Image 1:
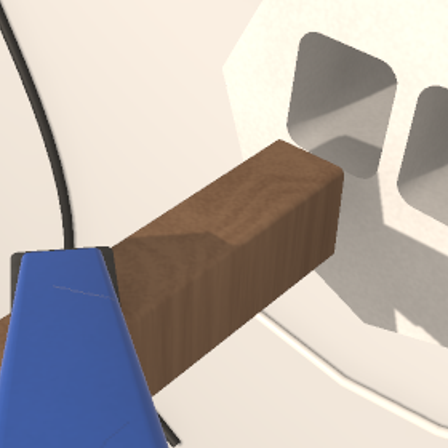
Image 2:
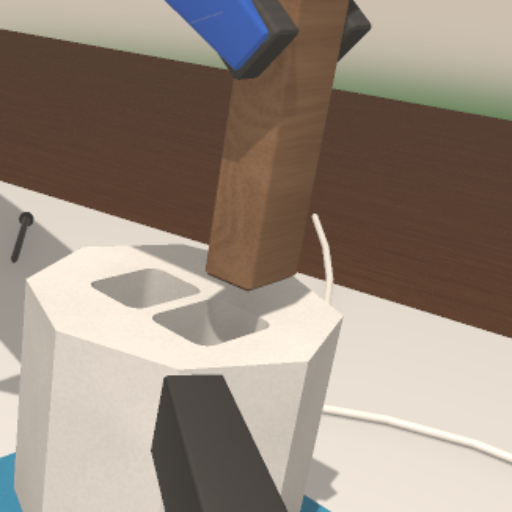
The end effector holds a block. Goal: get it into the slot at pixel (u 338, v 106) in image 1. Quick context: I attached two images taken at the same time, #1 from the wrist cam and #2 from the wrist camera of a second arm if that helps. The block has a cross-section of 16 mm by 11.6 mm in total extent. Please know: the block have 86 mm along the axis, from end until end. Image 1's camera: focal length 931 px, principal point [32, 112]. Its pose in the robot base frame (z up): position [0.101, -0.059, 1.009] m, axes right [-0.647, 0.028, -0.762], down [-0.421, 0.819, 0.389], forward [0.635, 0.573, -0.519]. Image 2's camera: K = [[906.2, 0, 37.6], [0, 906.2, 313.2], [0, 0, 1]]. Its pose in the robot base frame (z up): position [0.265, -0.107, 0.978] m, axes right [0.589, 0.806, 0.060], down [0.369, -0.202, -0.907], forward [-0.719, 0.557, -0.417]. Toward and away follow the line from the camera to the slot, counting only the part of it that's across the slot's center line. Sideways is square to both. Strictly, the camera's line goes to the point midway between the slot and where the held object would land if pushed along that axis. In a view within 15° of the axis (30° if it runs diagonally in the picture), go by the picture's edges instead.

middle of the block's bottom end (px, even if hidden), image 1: [308, 195]
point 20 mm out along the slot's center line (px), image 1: [249, 164]
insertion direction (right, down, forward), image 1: [0.76, -0.39, 0.52]
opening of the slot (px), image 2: [210, 321]
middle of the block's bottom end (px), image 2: [250, 275]
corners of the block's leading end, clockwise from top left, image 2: [208, 274], [252, 261], [292, 276], [247, 291]
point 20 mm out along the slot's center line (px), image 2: [225, 224]
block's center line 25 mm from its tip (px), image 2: [271, 154]
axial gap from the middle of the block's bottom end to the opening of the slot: 7 mm
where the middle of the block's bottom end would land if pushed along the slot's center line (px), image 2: [245, 306]
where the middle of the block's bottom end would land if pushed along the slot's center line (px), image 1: [335, 175]

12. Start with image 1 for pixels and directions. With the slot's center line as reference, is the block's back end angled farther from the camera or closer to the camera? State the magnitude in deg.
0°

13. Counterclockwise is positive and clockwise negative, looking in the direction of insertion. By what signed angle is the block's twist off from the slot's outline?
+4°

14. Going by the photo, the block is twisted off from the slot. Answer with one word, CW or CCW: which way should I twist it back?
CW

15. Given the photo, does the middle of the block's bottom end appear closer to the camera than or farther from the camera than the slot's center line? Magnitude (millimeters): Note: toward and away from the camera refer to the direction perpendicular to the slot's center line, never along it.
9 mm farther

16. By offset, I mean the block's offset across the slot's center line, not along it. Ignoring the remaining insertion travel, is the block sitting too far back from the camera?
Yes.

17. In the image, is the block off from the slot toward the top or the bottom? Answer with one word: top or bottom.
bottom

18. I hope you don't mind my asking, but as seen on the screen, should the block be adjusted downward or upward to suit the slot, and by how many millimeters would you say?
Upward, 8 mm

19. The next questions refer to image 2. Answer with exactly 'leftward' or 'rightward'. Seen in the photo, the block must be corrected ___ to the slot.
leftward

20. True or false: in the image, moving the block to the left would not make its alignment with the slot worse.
True
